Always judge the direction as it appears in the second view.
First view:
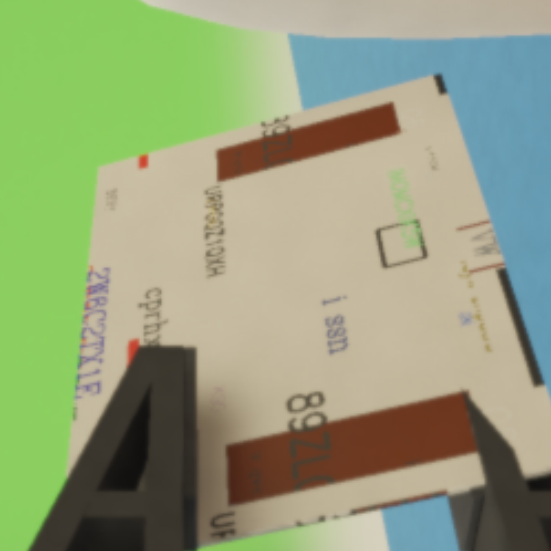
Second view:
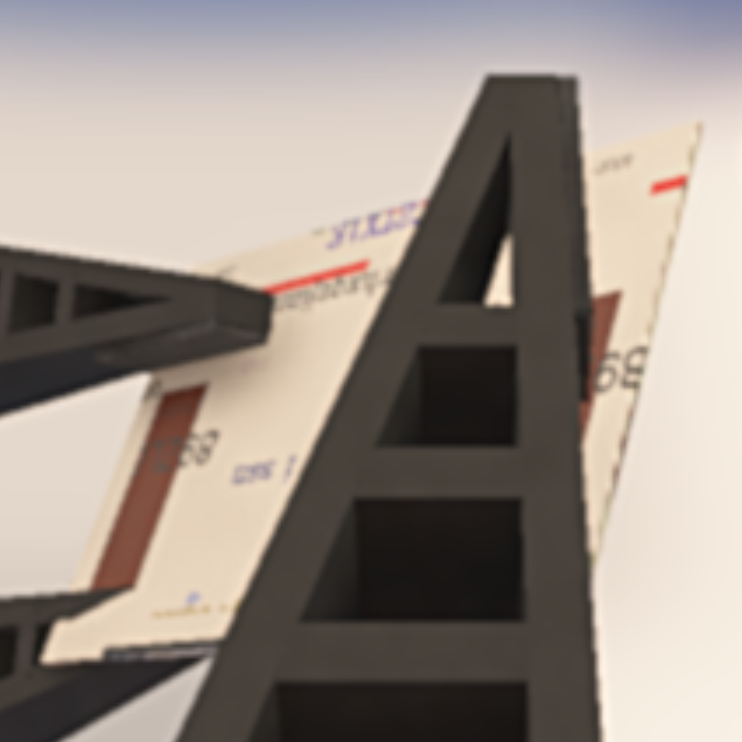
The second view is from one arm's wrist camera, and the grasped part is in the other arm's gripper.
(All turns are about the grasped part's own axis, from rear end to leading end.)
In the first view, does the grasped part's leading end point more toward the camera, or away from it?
away
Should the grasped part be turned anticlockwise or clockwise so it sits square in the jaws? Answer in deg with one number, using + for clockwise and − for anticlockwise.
-17
